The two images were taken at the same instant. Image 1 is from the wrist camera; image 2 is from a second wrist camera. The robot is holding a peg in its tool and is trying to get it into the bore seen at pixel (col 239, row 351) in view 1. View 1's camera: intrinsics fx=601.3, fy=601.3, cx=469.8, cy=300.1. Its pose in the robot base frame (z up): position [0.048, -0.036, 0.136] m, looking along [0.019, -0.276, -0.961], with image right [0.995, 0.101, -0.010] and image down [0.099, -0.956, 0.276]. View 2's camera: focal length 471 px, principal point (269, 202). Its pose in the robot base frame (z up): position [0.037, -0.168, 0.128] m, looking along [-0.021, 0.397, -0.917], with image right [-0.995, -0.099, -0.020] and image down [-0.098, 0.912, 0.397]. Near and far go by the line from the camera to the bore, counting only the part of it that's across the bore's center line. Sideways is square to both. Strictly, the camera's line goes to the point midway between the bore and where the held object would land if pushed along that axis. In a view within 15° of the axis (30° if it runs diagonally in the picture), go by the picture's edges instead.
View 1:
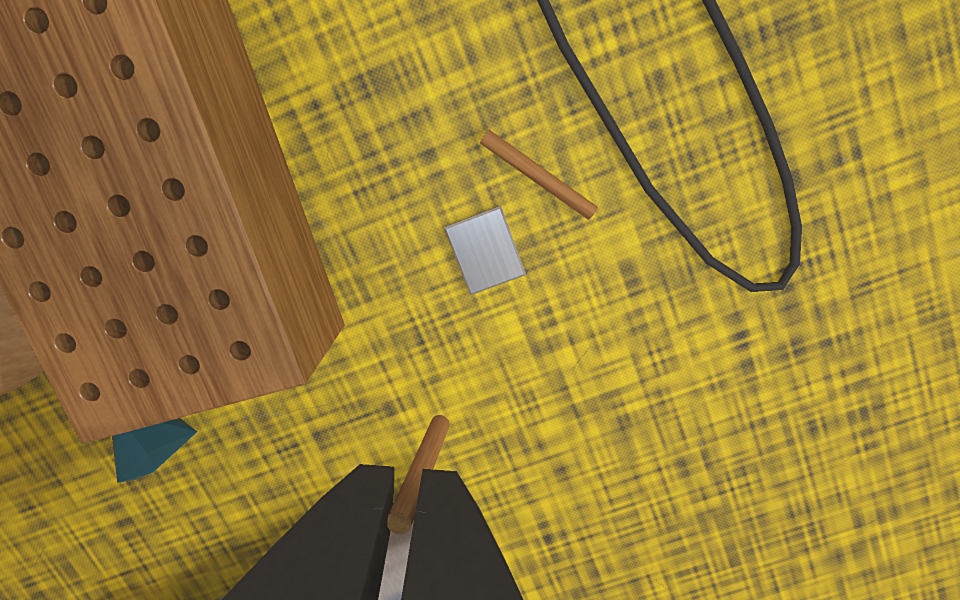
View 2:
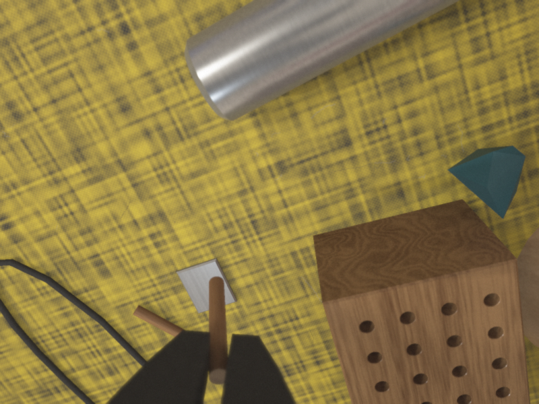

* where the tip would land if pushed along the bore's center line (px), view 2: (217, 278)
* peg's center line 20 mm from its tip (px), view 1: (418, 475)
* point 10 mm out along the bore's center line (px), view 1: (220, 369)
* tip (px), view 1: (440, 423)
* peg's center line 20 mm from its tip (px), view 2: (217, 331)
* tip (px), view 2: (216, 282)
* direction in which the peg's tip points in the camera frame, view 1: [0.15, -0.27, 0.95]
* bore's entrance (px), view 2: (367, 327)
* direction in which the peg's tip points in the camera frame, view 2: [-0.12, -0.40, 0.91]
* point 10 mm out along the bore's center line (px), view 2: (373, 351)
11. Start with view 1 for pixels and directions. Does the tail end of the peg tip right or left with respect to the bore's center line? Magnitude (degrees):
7° left
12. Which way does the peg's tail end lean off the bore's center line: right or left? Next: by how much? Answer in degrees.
7° left
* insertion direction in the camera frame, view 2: [0.02, -0.40, 0.92]
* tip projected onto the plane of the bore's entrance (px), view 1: (440, 419)
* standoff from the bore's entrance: 1.9 mm
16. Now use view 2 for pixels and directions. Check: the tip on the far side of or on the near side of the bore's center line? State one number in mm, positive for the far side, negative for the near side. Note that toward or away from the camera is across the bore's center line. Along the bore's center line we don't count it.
-17.9
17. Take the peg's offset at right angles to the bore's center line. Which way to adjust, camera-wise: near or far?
Far.
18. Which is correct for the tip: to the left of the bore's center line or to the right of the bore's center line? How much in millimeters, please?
40.6 mm left
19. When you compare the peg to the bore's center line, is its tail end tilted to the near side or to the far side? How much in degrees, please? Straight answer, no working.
1° to the far side
